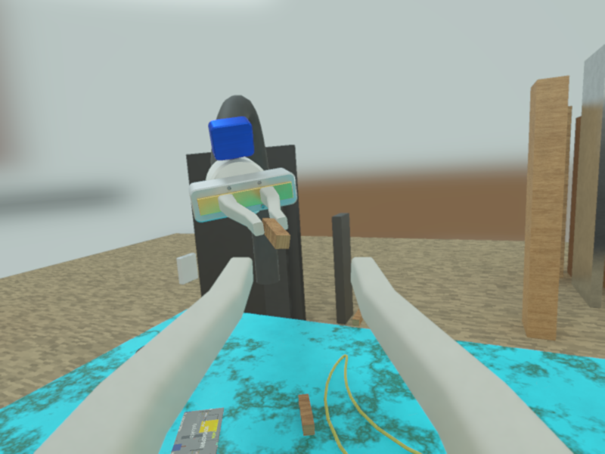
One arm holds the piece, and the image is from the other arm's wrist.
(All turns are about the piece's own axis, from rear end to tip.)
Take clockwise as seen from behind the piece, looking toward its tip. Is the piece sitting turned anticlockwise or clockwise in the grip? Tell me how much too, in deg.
Anticlockwise, 13 deg
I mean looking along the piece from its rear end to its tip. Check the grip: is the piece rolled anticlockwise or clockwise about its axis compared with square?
Anticlockwise
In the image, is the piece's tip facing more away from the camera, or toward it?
Toward
